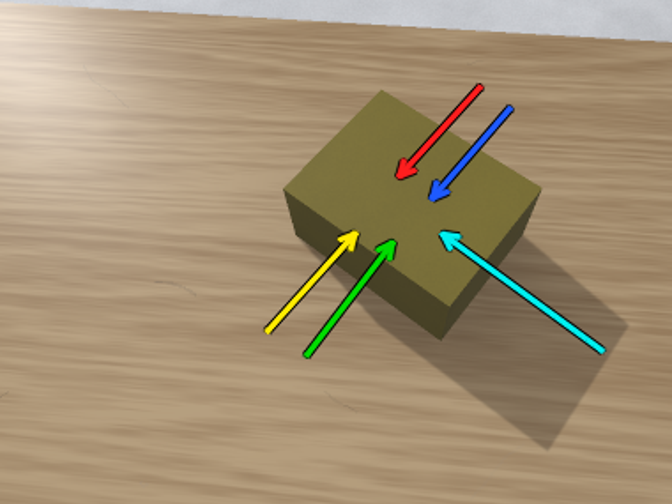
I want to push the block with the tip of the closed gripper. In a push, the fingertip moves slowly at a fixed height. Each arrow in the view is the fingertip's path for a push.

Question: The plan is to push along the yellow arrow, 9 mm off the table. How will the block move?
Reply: It slides, and turns clockwise by about 15° (seen from above).
